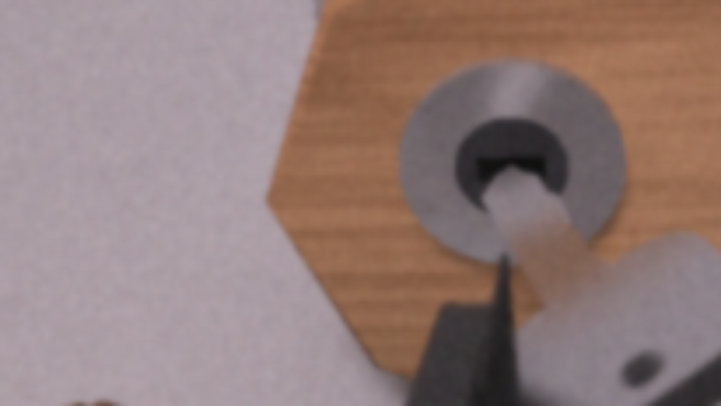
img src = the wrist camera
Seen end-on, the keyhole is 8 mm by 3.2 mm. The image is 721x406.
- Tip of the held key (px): [510, 179]
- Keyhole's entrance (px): [511, 168]
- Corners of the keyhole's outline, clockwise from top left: [476, 157], [545, 155], [546, 179], [478, 182]
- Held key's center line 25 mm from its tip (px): [567, 263]
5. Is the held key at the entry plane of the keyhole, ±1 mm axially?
No
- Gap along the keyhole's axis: 0.0057 m
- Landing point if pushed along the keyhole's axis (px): [510, 155]
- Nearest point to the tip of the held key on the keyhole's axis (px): [511, 193]
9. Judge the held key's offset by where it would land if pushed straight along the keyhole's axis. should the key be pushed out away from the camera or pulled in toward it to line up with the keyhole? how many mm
pushed out away from the camera, 1.7 mm
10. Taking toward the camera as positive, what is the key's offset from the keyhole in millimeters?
1.7 mm
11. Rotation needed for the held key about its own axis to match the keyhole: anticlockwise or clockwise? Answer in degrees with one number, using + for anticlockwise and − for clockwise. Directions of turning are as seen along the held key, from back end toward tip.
-28
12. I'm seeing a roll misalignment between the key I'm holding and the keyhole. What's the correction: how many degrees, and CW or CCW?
28° CW
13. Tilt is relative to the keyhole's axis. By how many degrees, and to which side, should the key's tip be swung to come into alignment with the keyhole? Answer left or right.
12 degrees, right
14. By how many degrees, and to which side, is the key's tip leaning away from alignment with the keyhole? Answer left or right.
12 degrees, left
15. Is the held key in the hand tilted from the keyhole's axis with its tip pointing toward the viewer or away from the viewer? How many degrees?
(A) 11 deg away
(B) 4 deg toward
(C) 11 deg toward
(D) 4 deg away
A
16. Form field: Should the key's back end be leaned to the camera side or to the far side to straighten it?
The back end should be leaned 11° to the far side.
